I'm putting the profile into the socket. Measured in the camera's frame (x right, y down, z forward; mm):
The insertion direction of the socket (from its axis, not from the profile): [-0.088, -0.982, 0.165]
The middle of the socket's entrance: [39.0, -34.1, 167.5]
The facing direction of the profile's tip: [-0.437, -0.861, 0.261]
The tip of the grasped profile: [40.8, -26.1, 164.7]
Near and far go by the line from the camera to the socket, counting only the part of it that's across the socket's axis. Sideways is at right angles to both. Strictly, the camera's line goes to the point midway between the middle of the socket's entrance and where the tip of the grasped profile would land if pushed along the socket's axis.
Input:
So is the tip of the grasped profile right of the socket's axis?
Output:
Yes

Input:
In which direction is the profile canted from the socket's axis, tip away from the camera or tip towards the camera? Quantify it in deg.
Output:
Away, 1°

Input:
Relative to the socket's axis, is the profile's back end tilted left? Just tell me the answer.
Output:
No

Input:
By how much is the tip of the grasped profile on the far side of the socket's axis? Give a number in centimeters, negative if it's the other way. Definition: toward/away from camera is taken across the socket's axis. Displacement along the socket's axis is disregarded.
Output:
-0.1
